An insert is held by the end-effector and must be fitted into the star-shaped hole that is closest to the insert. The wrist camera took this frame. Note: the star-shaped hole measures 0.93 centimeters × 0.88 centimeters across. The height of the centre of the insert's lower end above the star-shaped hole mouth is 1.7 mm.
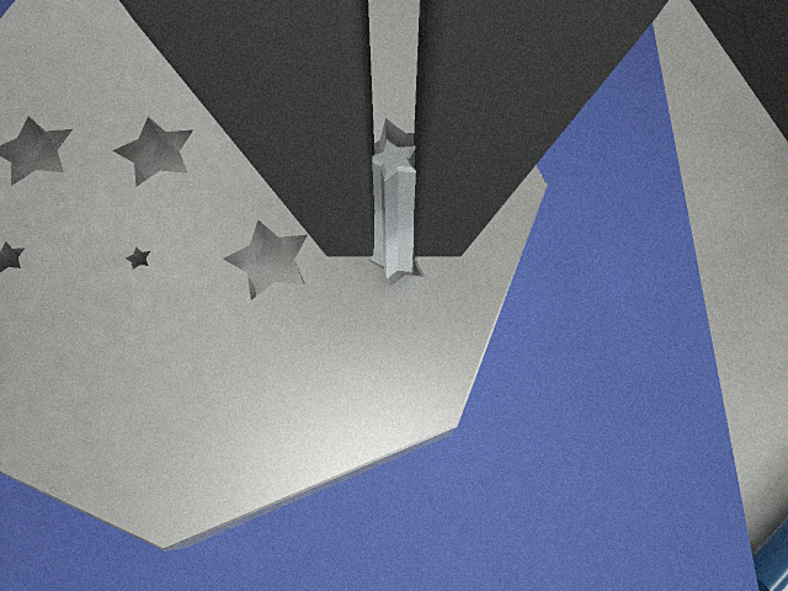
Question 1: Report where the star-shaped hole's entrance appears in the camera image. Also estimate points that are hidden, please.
[399, 259]
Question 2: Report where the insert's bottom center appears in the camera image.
[393, 261]
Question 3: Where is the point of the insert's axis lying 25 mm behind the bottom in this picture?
[393, 171]
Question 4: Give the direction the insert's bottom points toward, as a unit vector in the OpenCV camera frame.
[0.00, 0.45, 0.89]
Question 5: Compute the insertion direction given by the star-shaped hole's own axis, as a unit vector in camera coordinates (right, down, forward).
[-0.01, 0.35, 0.94]
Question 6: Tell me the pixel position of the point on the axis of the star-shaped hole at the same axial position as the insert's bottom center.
[399, 255]
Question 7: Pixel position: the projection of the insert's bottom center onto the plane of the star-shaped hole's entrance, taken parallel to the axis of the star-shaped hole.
[393, 265]
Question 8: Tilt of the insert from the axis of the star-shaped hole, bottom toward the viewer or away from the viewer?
Toward
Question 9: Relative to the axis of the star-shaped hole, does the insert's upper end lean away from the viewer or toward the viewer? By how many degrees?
Away, 7°
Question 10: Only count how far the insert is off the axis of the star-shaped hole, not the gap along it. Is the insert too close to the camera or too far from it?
Too close
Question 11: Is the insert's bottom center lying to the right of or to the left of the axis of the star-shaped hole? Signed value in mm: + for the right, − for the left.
-0.9
